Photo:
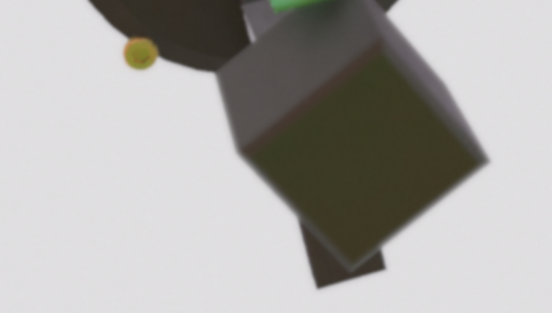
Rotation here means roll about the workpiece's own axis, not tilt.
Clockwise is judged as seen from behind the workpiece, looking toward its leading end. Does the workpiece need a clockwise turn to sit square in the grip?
No
